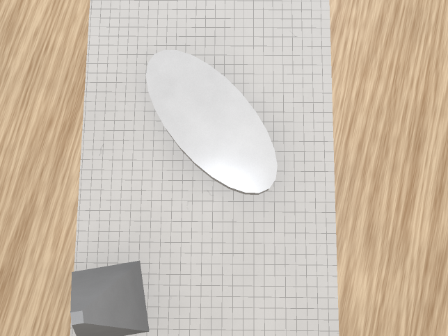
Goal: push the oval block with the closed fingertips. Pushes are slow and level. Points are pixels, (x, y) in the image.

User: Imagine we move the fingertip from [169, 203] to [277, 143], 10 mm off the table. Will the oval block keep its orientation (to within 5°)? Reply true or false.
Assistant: false
